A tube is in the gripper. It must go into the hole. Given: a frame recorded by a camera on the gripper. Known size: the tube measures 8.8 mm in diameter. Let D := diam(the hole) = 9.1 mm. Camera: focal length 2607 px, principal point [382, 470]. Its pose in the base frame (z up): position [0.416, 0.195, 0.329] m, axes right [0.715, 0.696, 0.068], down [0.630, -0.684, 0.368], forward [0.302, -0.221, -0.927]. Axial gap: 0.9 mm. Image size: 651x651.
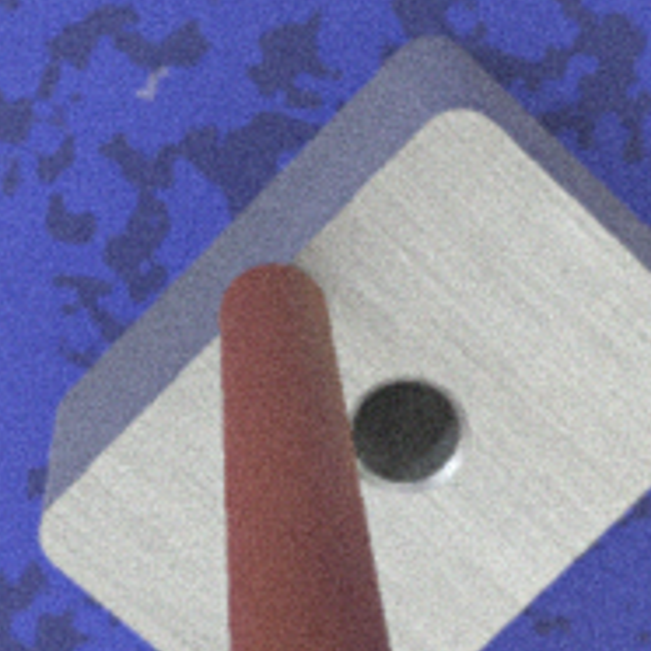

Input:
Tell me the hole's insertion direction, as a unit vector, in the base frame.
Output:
[0.00, 0.00, -1.00]
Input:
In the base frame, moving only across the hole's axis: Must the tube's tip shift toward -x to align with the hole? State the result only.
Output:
no
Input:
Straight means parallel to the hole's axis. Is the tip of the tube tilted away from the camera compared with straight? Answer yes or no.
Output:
yes
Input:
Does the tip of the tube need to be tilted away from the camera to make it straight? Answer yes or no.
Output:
no
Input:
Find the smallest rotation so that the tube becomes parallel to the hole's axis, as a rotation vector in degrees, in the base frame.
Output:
[2, 2, 0]
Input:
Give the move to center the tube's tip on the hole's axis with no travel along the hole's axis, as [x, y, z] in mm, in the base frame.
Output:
[15.3, -0.3, 0.0]
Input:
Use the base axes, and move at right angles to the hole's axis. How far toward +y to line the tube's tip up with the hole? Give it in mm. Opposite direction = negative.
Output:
-0.3
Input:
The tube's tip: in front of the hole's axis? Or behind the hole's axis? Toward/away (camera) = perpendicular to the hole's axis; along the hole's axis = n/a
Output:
in front
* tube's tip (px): [273, 316]
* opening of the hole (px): [406, 435]
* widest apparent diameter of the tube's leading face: 109 px
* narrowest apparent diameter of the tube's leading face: 105 px
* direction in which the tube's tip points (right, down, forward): [-0.07, -0.31, 0.95]
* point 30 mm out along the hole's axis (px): [438, 584]
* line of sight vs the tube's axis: 14.8°
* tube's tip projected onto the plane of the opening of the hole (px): [273, 312]
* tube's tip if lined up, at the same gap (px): [407, 439]
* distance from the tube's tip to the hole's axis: 15.3 mm
